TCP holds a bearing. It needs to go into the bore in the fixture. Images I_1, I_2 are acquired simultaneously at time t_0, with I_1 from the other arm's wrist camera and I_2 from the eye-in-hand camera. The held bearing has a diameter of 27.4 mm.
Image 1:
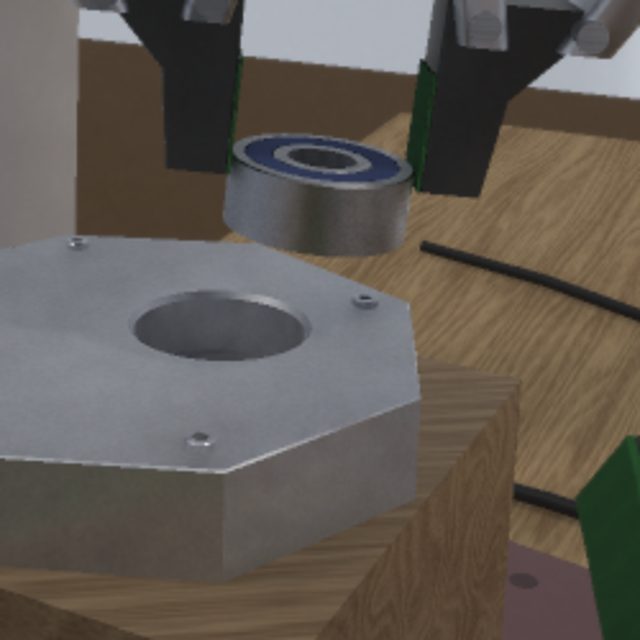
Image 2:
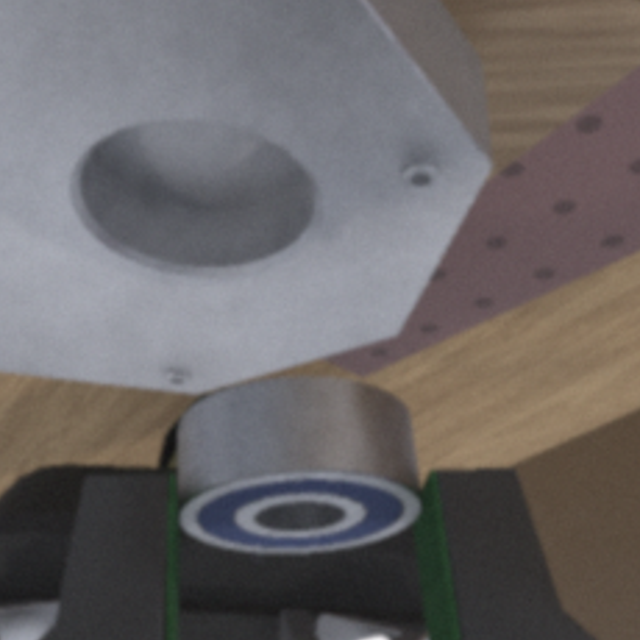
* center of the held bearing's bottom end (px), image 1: [313, 225]

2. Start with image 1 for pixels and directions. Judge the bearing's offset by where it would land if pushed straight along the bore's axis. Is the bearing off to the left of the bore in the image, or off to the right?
It's off to the right.
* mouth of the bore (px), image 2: [196, 207]
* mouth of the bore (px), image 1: [219, 323]
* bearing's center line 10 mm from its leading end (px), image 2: [299, 511]
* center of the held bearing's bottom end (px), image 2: [294, 429]
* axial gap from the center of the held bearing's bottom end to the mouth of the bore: 21.5 mm
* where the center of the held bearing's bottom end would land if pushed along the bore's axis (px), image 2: [300, 277]

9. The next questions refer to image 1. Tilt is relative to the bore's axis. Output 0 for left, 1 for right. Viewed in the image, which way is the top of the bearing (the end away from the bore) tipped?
1

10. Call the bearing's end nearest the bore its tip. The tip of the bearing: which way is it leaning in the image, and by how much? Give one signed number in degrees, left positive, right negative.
5.1°
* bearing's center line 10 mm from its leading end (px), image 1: [321, 162]
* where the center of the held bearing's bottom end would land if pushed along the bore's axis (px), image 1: [308, 358]
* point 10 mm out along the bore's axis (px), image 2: [188, 278]
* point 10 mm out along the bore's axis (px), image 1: [220, 266]

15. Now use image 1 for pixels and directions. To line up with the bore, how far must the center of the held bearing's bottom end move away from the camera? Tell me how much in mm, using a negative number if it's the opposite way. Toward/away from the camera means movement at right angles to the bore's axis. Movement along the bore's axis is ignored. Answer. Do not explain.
+12.5

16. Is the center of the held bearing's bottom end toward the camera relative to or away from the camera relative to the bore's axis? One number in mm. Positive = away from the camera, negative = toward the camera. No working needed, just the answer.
-12.5

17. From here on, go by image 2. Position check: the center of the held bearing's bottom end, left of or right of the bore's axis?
right
